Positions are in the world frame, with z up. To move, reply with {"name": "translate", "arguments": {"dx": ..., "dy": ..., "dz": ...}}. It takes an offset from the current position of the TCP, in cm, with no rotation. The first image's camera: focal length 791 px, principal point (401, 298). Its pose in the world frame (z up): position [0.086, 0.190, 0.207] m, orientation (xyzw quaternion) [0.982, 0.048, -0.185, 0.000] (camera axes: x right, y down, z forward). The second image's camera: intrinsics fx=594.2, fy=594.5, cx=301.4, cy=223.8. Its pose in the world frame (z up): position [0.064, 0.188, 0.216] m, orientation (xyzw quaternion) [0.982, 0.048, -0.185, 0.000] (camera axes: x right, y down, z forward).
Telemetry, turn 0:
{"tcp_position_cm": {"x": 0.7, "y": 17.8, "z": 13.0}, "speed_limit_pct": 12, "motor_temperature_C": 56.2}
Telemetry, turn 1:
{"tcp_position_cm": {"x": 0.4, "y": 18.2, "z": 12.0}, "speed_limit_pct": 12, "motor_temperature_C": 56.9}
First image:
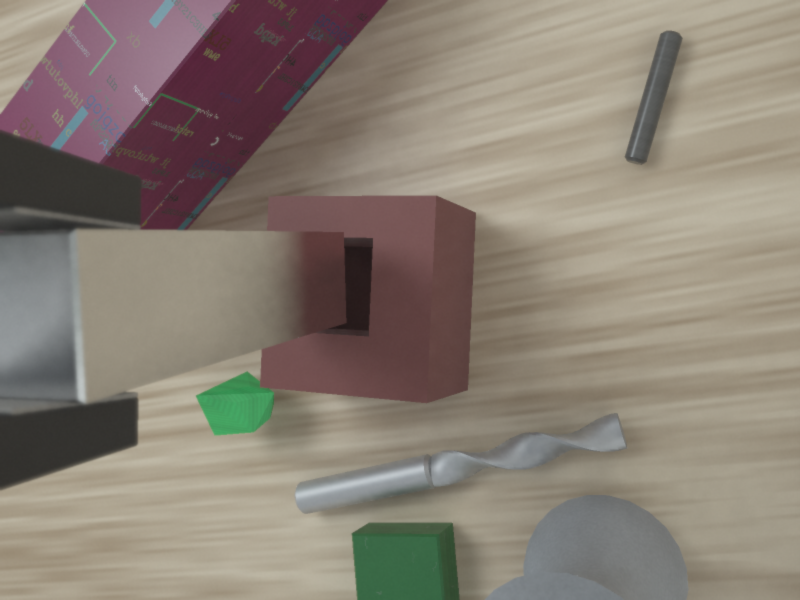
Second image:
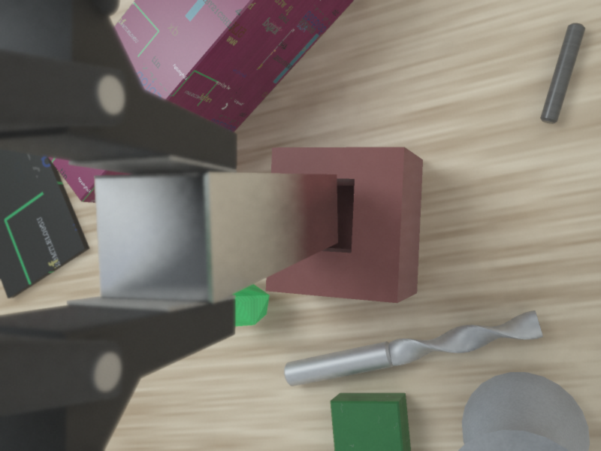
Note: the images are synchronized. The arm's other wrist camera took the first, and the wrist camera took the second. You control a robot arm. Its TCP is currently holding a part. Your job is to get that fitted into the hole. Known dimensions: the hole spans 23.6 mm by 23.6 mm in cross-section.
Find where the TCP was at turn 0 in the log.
{"x": 0.7, "y": 17.8, "z": 13.0}

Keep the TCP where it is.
{"name": "translate", "arguments": {"dx": 0.0, "dy": 0.0, "dz": 0.0}}
